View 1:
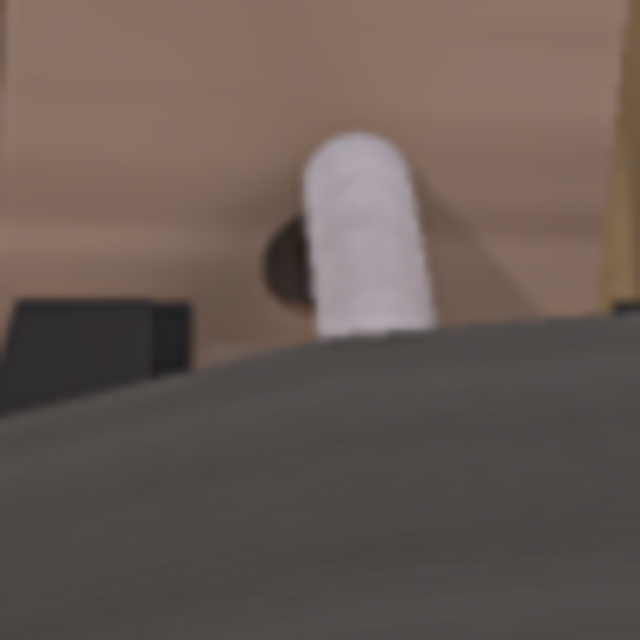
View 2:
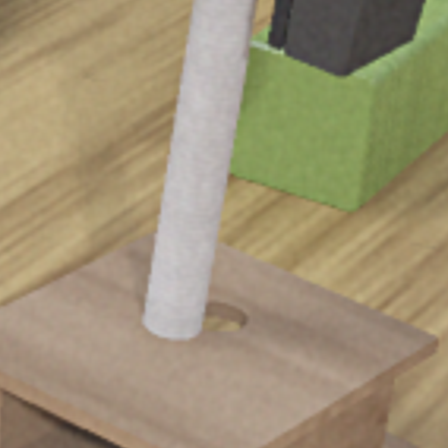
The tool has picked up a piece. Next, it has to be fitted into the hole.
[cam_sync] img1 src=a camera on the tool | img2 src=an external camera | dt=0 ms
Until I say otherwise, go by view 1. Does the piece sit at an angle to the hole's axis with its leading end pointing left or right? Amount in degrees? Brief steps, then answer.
Leading end at (356, 184)
10 mm back along its center line: (367, 258)
If it were straight, that would be at (377, 257)
The difference has a component of 10.6 px left
At about 21.02 px/mm, that's 10.6 / 21.02 = 0.5 mm
Its tail end leans asin(0.5 / 10) = 3° that way, so its leading end points right
=> 3 degrees right
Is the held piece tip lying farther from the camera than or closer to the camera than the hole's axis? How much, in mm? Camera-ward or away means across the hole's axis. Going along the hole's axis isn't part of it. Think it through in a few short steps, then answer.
View 1: leading end at (356, 184), hole at (318, 265)
View 2: leading end at (172, 324), hole at (216, 316)
Let g be the gap along the axis, d the offset away from view 1's camera, and s the offset to the right in view 1
s ≈ 2.9 mm
In view 1 it looks -3.5 mm out along the axis: 0.38 g + 0.92 d - 0.02 s = -3.5
In view 2 it looks -1.1 mm out along the axis: 0.88 g + 0.45 d + 0.13 s = -1.1
Solving: g = 0.3 mm, d = -3.9 mm
=> 3.9 mm closer
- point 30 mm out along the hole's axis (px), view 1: (381, 523)
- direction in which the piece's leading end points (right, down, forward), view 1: [0.00, -0.34, 0.94]
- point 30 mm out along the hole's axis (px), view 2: (253, 7)
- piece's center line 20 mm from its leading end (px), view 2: (205, 124)
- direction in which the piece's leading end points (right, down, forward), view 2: [-0.15, 0.82, 0.55]
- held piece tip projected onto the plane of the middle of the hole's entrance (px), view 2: (172, 326)
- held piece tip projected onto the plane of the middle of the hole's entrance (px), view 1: (356, 182)
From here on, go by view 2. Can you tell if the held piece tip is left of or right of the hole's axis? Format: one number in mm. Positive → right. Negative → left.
-3.9
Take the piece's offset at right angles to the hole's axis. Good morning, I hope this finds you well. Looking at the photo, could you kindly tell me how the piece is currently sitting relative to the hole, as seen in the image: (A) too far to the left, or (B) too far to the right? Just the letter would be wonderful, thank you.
A
